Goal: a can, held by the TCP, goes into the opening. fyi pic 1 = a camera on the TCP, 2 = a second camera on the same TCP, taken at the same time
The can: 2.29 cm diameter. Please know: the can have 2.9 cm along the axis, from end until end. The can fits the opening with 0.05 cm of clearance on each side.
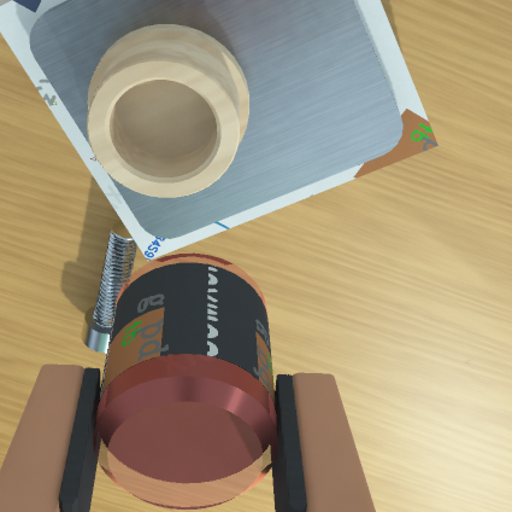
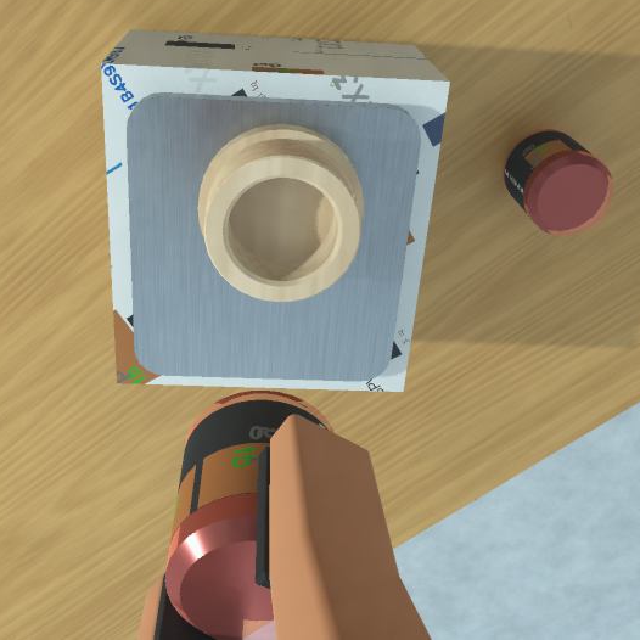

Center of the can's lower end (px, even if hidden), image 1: [191, 307]
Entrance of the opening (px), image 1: [162, 132]
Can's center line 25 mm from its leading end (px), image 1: [186, 433]
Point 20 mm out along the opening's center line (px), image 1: [152, 176]
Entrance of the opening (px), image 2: [282, 232]
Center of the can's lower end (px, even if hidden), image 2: [262, 443]
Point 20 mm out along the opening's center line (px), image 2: [286, 272]
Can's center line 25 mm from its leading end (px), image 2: [258, 571]
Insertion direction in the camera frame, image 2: [-0.03, -0.47, 0.88]
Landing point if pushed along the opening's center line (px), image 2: [259, 272]
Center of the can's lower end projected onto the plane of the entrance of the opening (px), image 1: [211, 132]
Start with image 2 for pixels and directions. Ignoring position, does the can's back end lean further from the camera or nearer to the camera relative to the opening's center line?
Further
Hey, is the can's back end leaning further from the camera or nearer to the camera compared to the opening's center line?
Further
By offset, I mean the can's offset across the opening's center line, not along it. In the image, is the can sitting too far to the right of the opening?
No
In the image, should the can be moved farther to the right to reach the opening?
Yes
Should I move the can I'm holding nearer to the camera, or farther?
I should move it nearer.
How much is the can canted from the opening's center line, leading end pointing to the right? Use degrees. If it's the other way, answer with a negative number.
1.6
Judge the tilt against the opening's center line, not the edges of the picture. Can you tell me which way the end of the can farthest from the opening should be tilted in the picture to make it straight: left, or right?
Right
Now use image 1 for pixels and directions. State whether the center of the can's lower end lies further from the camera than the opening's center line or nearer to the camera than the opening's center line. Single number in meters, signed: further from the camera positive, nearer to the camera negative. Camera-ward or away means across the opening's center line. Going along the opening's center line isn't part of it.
-0.0021
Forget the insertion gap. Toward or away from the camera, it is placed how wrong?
Too much toward the camera
